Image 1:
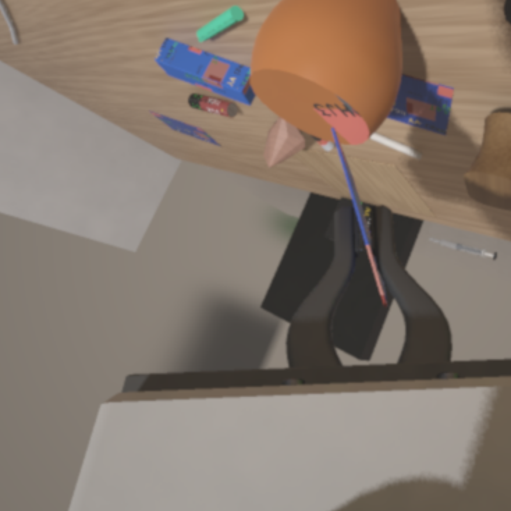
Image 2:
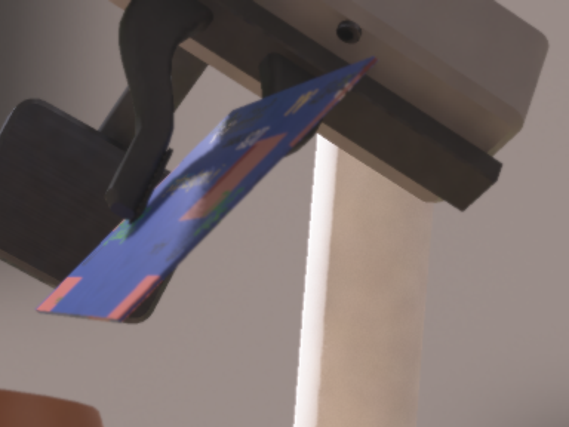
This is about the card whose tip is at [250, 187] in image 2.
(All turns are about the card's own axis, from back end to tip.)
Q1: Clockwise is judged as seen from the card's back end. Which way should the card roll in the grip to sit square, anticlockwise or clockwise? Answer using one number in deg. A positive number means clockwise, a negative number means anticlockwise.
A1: 14
